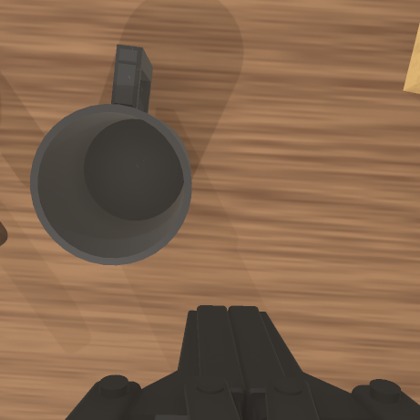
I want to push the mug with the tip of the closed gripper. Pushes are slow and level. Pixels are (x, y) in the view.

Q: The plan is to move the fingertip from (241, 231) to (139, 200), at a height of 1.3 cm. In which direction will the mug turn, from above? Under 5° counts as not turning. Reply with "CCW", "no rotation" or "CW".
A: CW
